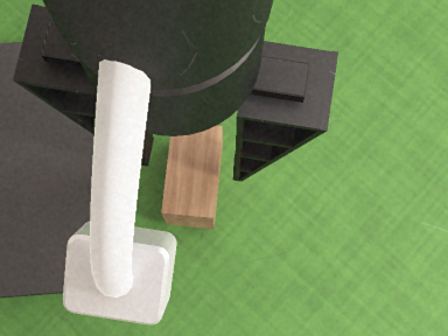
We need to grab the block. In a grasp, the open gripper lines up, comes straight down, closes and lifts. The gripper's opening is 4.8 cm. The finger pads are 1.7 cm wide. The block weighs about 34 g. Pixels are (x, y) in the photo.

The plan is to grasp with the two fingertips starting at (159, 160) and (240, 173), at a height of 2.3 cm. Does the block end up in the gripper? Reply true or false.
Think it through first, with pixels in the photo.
Way in: clear.
The fingers overlap it by 1.3 cm from their tips.
Width at the pads: 2.8 cm
Once gripped, the pads press on it head-on.
Weight: about 34 g
Center of mass: (193, 177), 0.5 cm horizontally from the middle of where it's gripped
The pads can hold that.
Answer: true
